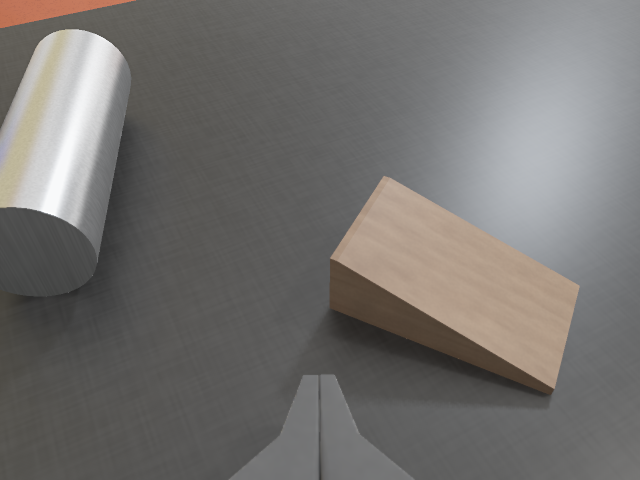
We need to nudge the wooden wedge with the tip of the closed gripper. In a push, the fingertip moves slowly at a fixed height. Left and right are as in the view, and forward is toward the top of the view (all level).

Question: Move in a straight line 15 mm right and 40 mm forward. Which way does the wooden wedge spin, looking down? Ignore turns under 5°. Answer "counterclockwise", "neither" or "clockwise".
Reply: clockwise

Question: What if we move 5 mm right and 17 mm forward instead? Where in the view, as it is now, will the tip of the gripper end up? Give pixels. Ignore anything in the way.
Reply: (340, 343)
